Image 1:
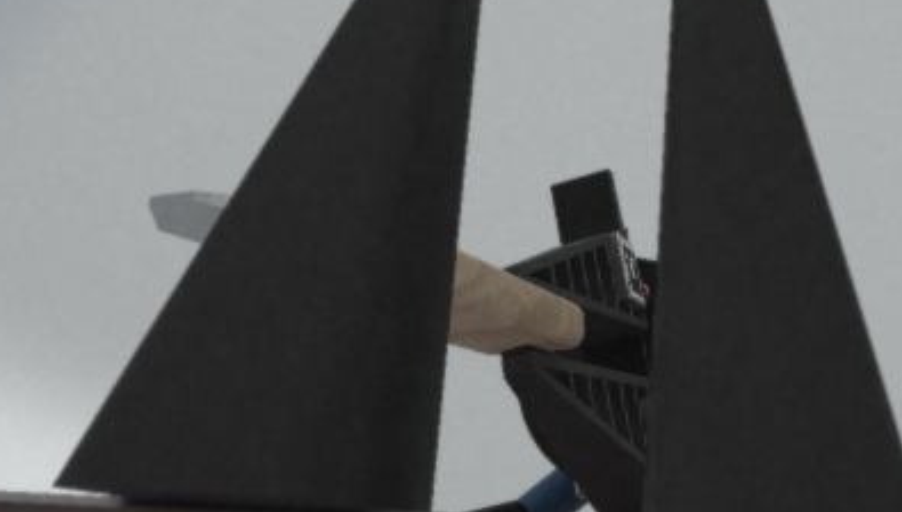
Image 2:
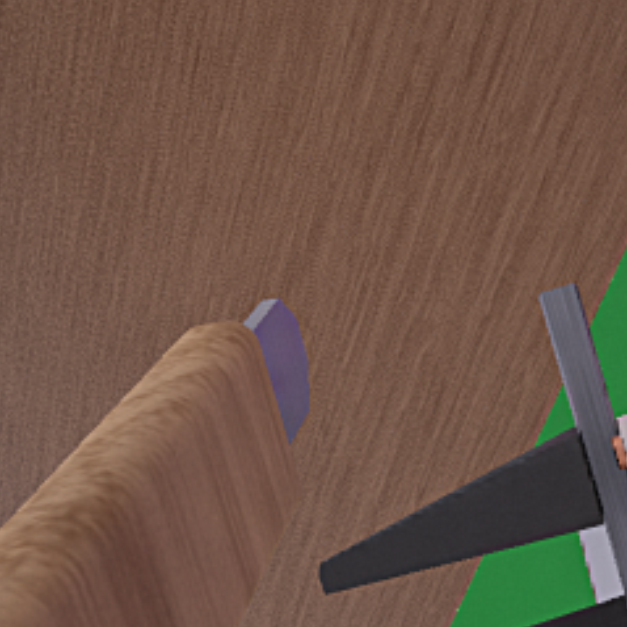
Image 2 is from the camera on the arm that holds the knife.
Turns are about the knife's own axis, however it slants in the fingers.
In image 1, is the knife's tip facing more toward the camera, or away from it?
toward

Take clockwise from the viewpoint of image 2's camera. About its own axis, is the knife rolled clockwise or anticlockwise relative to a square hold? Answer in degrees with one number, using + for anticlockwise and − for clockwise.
+10

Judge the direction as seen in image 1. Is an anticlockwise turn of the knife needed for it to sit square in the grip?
yes

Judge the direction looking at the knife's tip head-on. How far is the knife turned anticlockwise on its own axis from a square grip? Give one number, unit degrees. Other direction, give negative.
-10

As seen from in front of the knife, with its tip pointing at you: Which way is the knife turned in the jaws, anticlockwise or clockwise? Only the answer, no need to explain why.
clockwise
